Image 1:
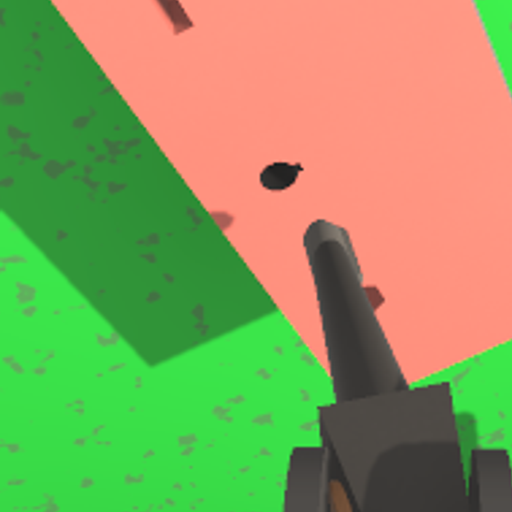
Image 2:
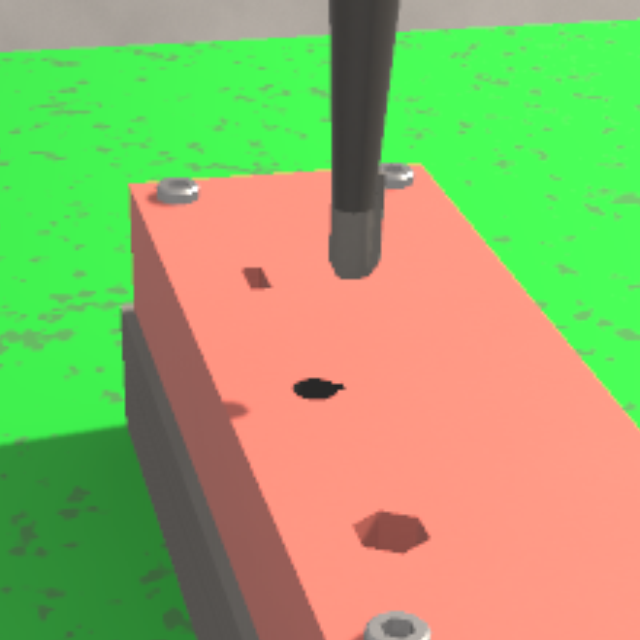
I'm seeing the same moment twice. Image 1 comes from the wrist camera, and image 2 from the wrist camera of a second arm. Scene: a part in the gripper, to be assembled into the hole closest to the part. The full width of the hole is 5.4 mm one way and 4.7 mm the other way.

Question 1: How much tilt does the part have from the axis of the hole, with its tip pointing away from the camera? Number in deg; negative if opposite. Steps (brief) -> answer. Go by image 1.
Tip at (319, 229)
30 mm back along its center line: (378, 419)
If it were straight, that would be at (380, 450)
The difference has a component of 27.6 px toward the camera
At about 6.17 px/mm, that's 27.6 / 6.17 = 4.5 mm
Its rear end leans asin(4.5 / 30) = 9° that way, so its tip points away from the camera
Final answer: 9
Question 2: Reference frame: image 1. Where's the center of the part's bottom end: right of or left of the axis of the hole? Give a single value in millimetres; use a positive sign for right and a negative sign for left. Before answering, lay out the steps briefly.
Tip at (319, 229), hole at (278, 176)
Gap along the axis ≈ 11.7 mm
Pushed straight in, it lands at (301, 162)
Its miss has a component of 25.1 px right
Scale that way ≈ 8.24 px/mm
Offset = 25.1 / 8.24 = 3.0 mm
Final answer: 3.0
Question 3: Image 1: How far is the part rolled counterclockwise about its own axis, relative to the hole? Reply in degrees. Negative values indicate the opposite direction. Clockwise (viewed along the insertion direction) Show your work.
Across its tip, its midline runs from (305, 231) to (333, 227)
Matched to the hole, that would run from (307, 235) to (331, 223)
So it's rolled about 21° clockwise
Final answer: -21
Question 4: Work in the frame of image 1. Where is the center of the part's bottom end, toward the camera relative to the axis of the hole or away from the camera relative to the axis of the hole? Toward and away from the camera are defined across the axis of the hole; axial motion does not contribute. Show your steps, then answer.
Image 1: tip at (319, 229), hole at (278, 176)
Image 2: tip at (349, 276), hole at (315, 389)
Let g be the gap along the axis, d the offset away from image 1's camera, and s the offset to the right in image 1
s ≈ 3.1 mm
In image 1 it looks 7.0 mm out along the axis: 0.68 g + 0.74 d - 0.01 s = 7.0
In image 2 it looks 11.0 mm out along the axis: 0.89 g - 0.46 d + 0.02 s = 11.0
Solving: g = 11.7 mm, d = -1.2 mm
Final answer: Toward
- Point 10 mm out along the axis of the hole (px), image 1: (292, 233)
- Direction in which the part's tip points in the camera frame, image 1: [-0.22, -0.51, 0.83]
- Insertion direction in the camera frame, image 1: [-0.23, -0.63, 0.74]
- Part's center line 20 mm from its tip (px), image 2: (361, 57)
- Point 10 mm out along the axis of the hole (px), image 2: (318, 297)
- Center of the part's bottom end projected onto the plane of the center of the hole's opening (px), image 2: (344, 384)
